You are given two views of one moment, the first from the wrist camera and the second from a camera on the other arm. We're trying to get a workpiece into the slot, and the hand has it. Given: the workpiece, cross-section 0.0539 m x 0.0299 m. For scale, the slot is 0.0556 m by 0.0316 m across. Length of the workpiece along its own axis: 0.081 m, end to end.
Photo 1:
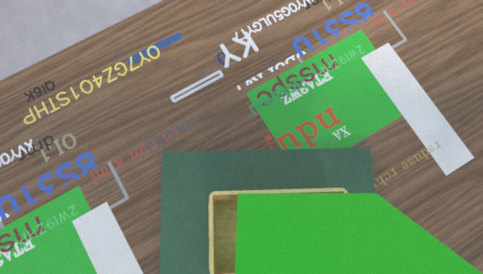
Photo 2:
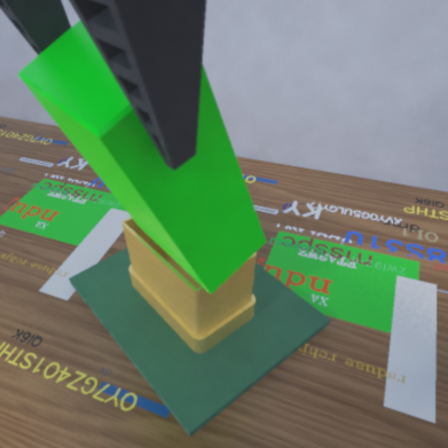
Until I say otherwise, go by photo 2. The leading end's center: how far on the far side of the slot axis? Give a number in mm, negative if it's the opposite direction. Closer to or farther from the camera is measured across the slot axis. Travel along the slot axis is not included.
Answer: -7
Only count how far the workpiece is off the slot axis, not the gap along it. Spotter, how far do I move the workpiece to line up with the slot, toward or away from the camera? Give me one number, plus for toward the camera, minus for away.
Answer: -7 mm
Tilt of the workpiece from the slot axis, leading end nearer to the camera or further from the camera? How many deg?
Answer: 11 degrees further
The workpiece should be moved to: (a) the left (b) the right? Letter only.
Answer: a
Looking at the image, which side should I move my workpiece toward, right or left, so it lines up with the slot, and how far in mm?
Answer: Left, 6 mm
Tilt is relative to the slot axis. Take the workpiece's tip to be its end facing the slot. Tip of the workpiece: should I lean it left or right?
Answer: Left.
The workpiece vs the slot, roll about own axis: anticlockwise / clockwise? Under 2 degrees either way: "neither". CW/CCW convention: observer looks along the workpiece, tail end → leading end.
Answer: neither
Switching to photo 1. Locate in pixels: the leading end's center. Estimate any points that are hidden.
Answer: (305, 229)
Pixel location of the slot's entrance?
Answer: (280, 231)
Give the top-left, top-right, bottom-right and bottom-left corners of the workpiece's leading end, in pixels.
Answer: (240, 194), (372, 194), (370, 263), (240, 263)
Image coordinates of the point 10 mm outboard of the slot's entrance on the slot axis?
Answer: (283, 230)
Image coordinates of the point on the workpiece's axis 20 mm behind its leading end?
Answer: (314, 248)
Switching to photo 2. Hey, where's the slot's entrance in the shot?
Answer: (185, 236)
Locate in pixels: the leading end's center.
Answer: (197, 234)
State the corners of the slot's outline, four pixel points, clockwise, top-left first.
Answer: (124, 222), (176, 195), (253, 252), (196, 288)
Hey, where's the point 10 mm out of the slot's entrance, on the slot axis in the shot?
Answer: (184, 219)
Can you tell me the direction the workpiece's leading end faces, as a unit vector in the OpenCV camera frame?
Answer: [0.36, 0.47, 0.81]
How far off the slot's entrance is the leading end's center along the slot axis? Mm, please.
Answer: 7 mm
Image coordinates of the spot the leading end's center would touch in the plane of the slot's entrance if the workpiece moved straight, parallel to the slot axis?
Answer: (198, 246)
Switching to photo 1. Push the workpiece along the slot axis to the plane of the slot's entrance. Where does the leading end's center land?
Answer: (302, 230)
